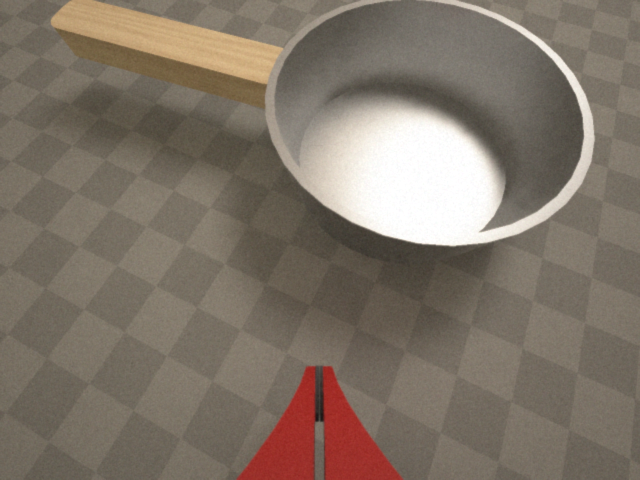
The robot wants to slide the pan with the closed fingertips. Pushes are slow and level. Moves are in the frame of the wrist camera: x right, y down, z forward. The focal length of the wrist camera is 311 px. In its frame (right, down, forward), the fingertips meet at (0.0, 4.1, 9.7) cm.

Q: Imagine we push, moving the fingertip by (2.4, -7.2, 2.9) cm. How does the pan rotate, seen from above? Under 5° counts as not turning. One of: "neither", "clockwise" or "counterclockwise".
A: neither

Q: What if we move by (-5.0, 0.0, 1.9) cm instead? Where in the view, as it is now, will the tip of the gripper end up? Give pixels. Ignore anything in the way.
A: (186, 348)

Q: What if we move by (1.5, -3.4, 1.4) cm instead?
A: (362, 257)
